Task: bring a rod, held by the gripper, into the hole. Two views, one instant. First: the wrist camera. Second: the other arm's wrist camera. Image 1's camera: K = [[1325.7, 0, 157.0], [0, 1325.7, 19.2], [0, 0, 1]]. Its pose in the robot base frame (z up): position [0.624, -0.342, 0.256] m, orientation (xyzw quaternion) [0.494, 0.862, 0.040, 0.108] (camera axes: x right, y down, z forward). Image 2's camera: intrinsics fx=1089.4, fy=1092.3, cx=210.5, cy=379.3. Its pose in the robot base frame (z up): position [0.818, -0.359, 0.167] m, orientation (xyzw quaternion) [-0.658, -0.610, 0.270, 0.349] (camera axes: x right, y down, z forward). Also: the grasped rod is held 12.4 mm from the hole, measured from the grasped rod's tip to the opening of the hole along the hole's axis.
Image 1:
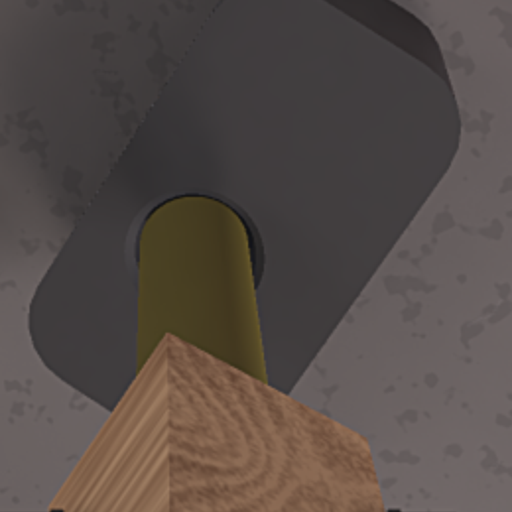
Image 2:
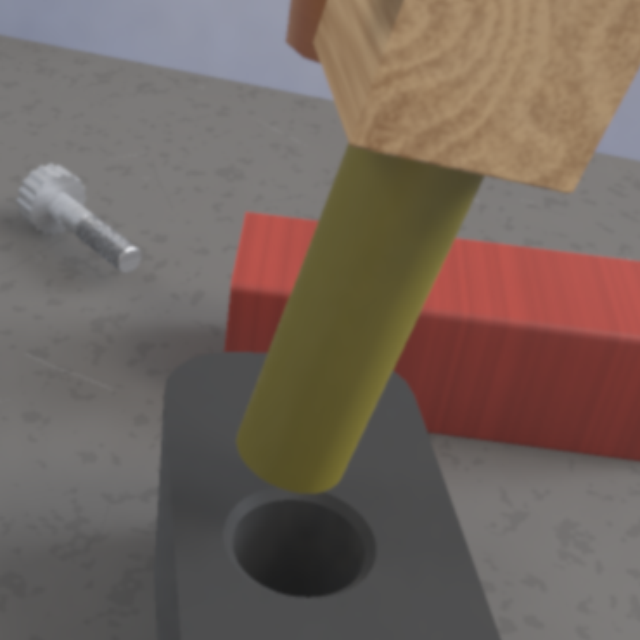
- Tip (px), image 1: [193, 245]
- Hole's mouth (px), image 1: [194, 255]
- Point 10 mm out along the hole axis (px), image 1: [186, 277]
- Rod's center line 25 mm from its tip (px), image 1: [198, 329]
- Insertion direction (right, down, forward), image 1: [0.15, -0.18, 0.97]
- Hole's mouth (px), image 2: [299, 539]
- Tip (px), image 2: [290, 452]
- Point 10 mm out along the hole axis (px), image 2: [308, 492]
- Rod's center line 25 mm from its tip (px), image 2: [346, 321]
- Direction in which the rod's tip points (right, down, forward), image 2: [-0.26, 0.75, 0.60]
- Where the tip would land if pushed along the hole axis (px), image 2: [281, 511]
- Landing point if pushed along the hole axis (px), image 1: [202, 220]
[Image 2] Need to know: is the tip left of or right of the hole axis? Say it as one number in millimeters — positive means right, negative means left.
-3.5
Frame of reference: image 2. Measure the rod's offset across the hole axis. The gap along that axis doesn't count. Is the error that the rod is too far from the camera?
Yes
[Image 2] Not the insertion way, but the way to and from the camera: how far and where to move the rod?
5.4 mm closer to the camera
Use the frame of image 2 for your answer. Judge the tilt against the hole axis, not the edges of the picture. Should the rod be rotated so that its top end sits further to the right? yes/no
no
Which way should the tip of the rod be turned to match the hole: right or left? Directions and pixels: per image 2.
Right
